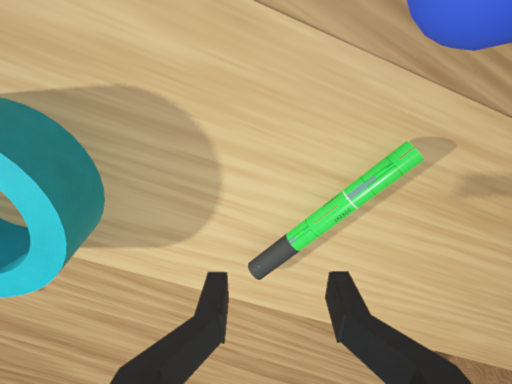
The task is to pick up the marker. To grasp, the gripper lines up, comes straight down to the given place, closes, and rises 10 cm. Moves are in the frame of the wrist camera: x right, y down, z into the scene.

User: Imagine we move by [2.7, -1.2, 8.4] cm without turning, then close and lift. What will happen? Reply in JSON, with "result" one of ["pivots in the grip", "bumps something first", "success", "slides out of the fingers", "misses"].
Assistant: {"result": "success"}

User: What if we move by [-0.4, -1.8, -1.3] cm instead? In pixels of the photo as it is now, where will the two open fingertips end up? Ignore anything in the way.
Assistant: [215, 251] and [325, 250]

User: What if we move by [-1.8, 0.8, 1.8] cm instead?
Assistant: [196, 289] and [282, 289]

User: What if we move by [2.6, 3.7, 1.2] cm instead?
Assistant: [285, 354] and [375, 354]

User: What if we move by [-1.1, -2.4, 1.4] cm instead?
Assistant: [209, 226] and [297, 225]

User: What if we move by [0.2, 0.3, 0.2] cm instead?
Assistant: [233, 289] and [329, 288]

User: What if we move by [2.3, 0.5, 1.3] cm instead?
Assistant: [279, 285] and [367, 285]

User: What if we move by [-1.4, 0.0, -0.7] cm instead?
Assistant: [191, 290] and [295, 290]

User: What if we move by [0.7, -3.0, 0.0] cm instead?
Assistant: [243, 216] and [341, 215]
